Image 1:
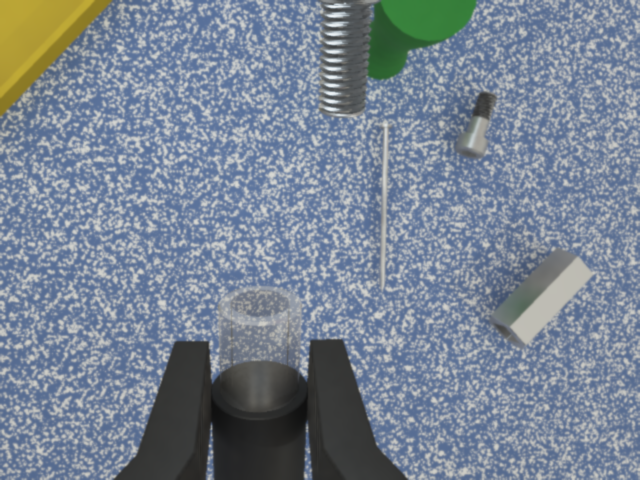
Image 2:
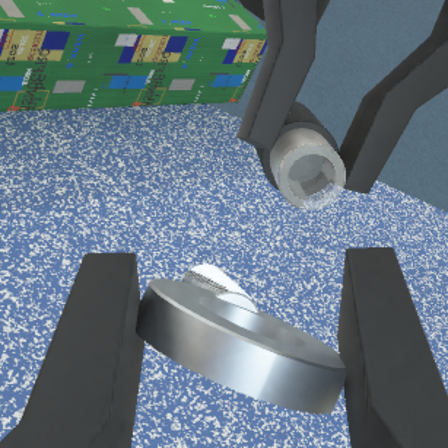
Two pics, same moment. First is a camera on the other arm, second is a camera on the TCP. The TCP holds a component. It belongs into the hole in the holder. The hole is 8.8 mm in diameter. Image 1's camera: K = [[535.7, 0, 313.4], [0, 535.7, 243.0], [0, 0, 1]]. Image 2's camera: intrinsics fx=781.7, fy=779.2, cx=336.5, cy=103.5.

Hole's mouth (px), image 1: (260, 302)
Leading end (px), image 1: (341, 110)
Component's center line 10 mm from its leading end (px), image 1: (344, 47)
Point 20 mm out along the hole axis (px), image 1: (260, 172)
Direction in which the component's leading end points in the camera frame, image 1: [-0.02, 0.83, 0.56]
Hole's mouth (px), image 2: (312, 177)
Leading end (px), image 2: (204, 290)
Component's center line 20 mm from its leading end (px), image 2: (229, 323)
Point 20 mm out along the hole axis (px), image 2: (331, 209)
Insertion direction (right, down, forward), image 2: [-0.18, -0.16, 0.97]
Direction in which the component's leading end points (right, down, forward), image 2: [-0.31, 0.03, 0.95]
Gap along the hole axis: 26.6 mm
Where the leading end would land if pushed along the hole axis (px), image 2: (202, 232)
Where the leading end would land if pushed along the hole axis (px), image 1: (333, 258)
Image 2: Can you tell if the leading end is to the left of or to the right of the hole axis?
Left
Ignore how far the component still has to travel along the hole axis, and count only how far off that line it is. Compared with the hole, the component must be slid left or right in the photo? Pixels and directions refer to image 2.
Right
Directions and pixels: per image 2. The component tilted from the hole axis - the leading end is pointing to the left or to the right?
Left
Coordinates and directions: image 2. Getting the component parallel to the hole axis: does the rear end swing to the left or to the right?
Left
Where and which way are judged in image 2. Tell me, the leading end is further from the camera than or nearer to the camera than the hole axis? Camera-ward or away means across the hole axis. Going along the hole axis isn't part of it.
Further
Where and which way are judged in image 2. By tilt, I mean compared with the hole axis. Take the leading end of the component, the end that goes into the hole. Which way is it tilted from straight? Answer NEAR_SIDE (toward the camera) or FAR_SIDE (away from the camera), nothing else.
FAR_SIDE
